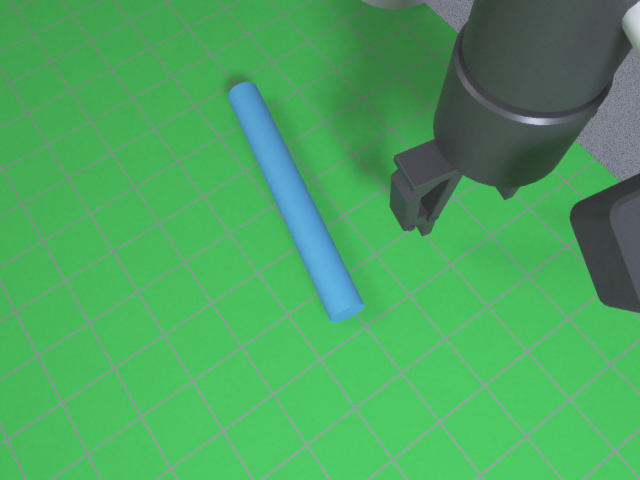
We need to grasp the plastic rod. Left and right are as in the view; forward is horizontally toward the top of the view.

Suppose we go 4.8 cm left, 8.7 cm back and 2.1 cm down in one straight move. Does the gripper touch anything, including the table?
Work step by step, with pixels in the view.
Path of the gripper's tip: (462, 206) to (390, 350)
Height above the table: 3.9 cm to 1.8 cm
Nothing is in the way.
Answer: No.
